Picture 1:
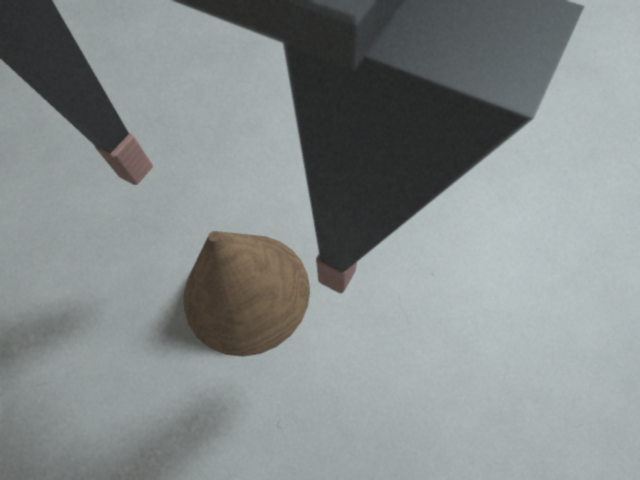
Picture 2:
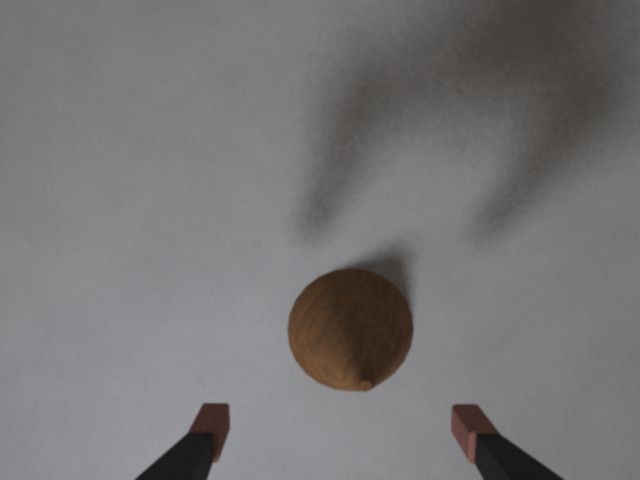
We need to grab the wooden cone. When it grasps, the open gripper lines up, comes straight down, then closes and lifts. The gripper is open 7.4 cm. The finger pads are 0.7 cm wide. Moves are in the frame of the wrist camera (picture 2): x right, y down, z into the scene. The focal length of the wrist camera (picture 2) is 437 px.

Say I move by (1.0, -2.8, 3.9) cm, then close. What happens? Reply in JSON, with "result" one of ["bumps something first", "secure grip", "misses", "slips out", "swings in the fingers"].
{"result": "misses"}
